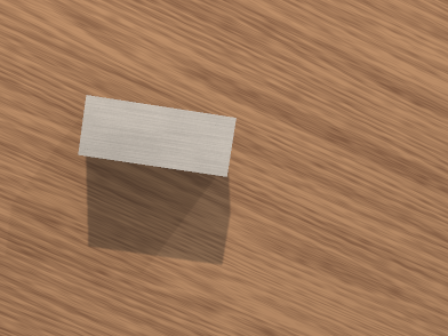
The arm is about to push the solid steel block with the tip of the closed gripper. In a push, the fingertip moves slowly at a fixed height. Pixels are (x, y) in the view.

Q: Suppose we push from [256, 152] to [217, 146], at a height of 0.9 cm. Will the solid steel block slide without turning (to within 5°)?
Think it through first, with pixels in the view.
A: In the view, it goes mostly left.
The center of mass is at [156, 137].
The push's line passes through the center of mass.
Pushing left, through the center of mass, slides it with almost no turn.
Answer: Yes.
